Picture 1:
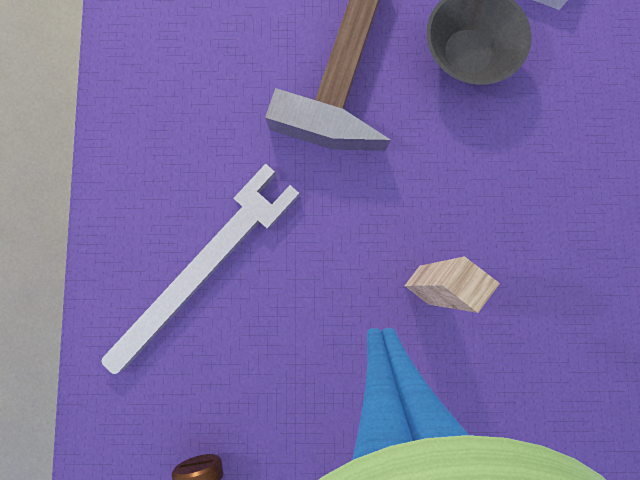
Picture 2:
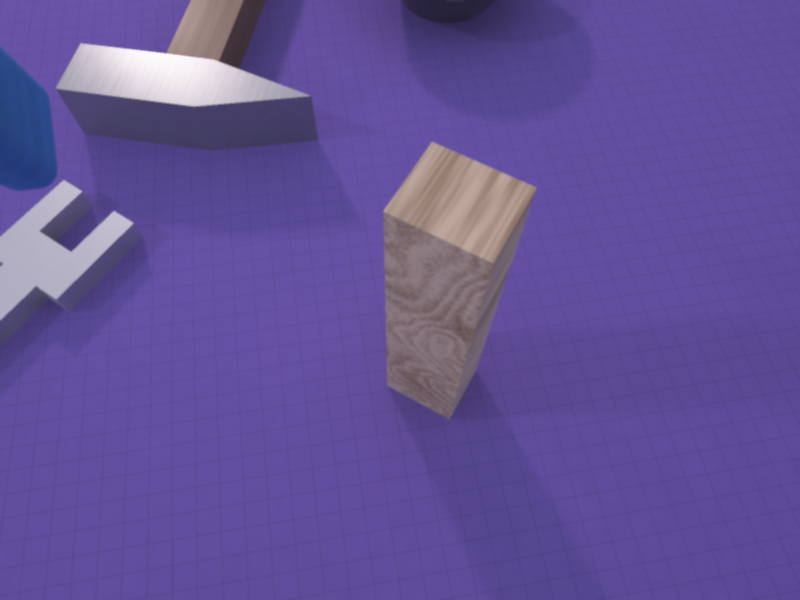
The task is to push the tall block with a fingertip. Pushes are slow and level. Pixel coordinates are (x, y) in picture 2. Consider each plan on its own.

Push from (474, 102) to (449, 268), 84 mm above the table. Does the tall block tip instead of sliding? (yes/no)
yes

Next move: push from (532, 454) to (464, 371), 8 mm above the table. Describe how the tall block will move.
It slides, and turns counterclockwise by about 20° (seen from above).
